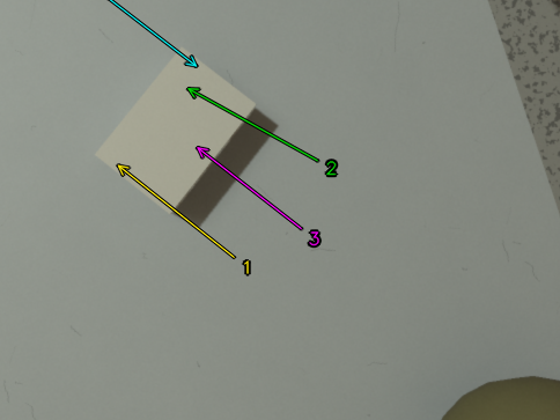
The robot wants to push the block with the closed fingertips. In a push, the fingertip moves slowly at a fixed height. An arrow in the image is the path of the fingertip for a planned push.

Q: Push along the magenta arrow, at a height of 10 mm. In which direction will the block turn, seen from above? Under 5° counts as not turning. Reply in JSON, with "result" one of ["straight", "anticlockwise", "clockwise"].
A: {"result": "straight"}
